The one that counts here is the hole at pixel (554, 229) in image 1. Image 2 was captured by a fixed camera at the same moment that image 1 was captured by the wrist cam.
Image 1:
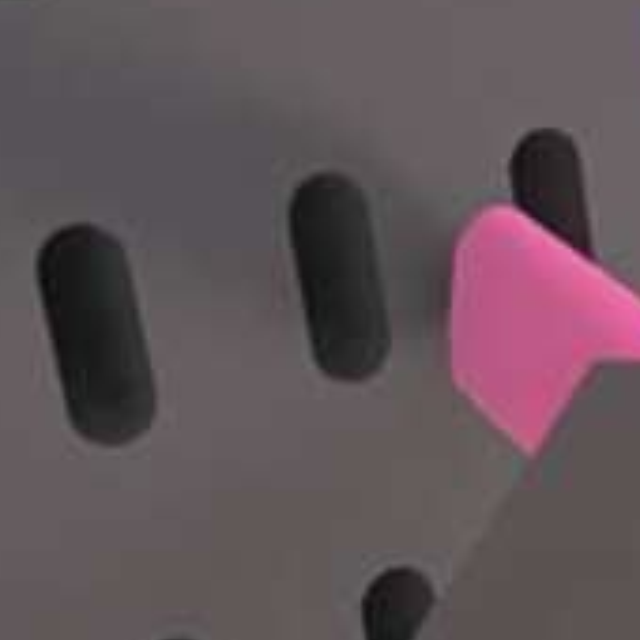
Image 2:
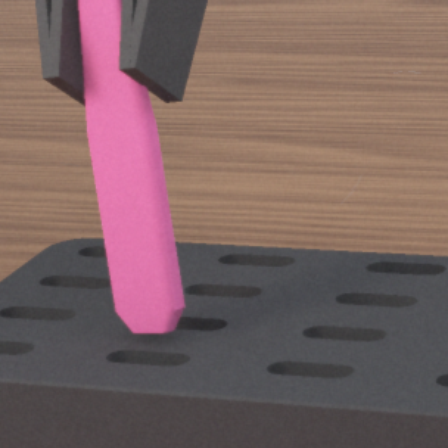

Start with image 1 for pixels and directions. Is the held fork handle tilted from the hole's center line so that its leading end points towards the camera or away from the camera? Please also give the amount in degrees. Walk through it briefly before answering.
Leading end at (472, 286)
10 mm back along its center line: (522, 329)
If it were straight, that would be at (537, 306)
The difference has a component of 7.6 px towards the camera
At about 12.75 px/mm, that's 7.6 / 12.75 = 0.6 mm
Its tail end leans asin(0.6 / 10) = 3° that way, so its leading end points away from the camera
Answer: away, 3 degrees

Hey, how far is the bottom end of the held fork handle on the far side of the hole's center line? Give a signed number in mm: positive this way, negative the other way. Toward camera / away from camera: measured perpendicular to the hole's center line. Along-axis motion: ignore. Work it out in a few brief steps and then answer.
Image 1: leading end at (472, 286), hole at (554, 229)
Image 2: leading end at (153, 331), hole at (148, 358)
Let g be the gap along the axis, d the offset away from image 1's camera, and s the offset downward in image 1
s ≈ 5.7 mm
In image 1 it looks -4.9 mm out along the axis: 0.49 g + 0.87 d - 0.03 s = -4.9
In image 2 it looks 4.6 mm out along the axis: 0.94 g - 0.22 d + 0.27 s = 4.6
Solving: g = 1.8 mm, d = -6.4 mm
Answer: -6.4

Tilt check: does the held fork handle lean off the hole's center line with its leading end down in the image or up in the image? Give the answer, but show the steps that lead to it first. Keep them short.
Leading end at (472, 286)
10 mm back along its center line: (522, 329)
If it were straight, that would be at (537, 306)
The difference has a component of 25.4 px down in the image
At about 14.55 px/mm, that's 25.4 / 14.55 = 1.7 mm
Its tail end leans asin(1.7 / 10) = 10° that way, so its leading end points up in the image
Answer: up

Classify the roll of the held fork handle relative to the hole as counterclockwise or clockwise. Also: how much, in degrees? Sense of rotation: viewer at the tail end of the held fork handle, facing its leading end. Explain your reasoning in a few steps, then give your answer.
Across its leading end, its midline runs from (466, 341) to (478, 230)
Matched to the hole, that would run from (477, 340) to (466, 231)
So it's rolled about 12° clockwise
Answer: clockwise, 12 degrees

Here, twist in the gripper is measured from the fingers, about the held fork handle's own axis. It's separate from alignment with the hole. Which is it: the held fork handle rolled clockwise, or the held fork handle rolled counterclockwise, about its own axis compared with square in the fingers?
clockwise

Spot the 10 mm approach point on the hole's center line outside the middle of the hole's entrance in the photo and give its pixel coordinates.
(621, 245)

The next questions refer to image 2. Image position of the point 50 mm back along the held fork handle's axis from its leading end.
(108, 47)

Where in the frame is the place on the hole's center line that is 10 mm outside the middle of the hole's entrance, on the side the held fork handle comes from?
(143, 303)

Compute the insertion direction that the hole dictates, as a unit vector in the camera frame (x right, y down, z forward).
[0.08, 0.93, 0.35]

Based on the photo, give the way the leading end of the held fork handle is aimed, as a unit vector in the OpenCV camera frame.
[0.15, 0.97, 0.18]

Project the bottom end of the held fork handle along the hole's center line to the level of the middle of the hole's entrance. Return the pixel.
(154, 340)

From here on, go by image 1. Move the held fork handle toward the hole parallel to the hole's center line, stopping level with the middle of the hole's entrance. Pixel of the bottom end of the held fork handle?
(461, 283)

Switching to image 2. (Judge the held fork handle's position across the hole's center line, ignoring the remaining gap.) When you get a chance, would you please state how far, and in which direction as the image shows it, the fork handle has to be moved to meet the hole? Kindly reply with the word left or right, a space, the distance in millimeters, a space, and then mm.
left 1.4 mm

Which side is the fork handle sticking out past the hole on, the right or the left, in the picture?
right

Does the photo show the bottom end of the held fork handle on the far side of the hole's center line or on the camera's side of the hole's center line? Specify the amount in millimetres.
far side, 8.4 mm

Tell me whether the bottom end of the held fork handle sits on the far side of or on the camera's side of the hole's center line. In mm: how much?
far side, 8.4 mm

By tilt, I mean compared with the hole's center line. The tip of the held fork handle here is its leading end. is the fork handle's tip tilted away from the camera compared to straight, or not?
no

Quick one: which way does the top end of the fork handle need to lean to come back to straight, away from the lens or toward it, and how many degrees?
Toward the lens, 10°

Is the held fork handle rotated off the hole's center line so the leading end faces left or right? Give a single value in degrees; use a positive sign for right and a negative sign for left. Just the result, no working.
4

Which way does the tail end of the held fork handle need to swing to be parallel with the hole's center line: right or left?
right
